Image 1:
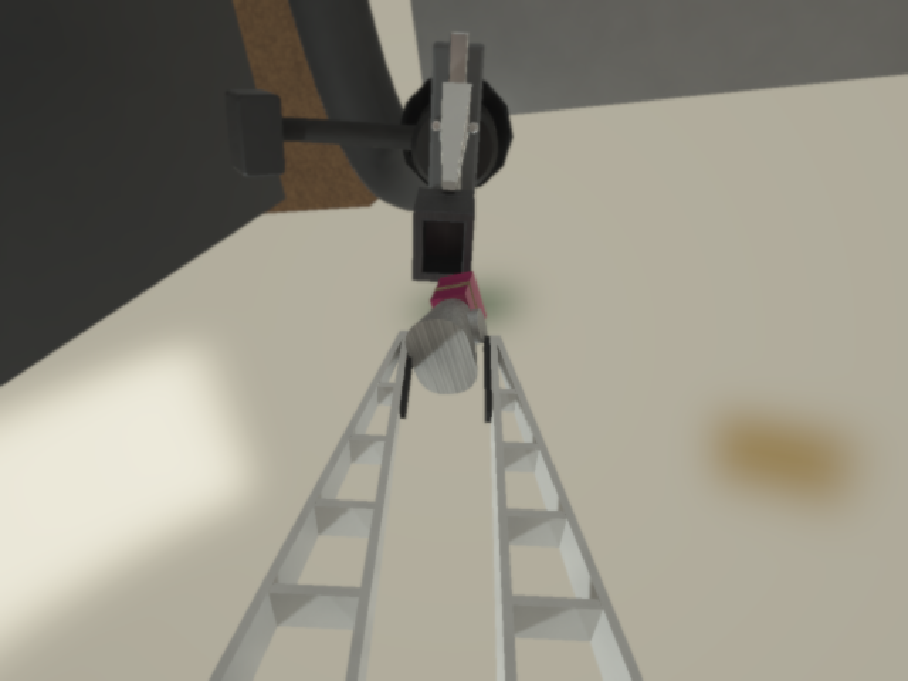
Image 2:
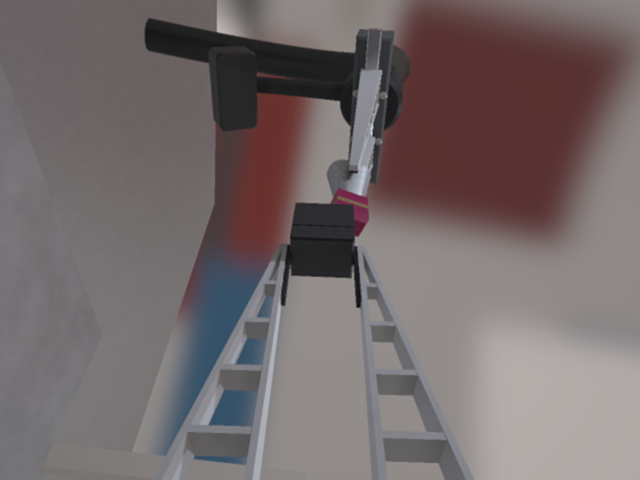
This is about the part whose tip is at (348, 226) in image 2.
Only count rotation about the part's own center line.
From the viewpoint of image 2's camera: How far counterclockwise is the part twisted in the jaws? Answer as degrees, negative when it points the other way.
-19.5
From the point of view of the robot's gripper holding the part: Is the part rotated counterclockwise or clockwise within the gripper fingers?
Counterclockwise
